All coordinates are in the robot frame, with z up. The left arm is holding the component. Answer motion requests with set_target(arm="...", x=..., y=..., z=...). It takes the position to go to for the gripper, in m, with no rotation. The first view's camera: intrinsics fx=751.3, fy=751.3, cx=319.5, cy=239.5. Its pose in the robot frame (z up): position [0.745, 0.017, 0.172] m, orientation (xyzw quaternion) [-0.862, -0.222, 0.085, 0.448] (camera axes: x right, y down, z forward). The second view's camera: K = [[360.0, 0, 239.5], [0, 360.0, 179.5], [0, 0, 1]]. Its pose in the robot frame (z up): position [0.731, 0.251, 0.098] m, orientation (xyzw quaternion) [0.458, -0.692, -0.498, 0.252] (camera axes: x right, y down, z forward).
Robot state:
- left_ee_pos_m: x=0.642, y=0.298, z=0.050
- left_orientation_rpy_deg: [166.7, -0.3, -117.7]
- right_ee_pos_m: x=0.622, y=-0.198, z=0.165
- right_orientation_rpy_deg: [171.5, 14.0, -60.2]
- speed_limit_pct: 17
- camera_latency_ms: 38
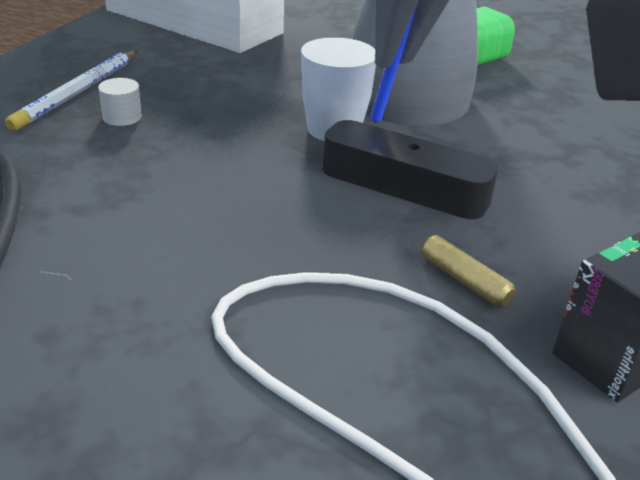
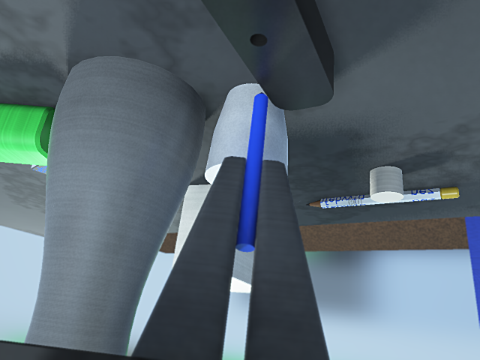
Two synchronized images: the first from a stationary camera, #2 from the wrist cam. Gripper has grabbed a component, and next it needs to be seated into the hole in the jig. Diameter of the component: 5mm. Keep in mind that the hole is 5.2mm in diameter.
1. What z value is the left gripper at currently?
0.050
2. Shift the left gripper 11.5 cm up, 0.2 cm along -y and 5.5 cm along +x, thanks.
set_target(arm="left", x=0.697, y=0.296, z=0.165)
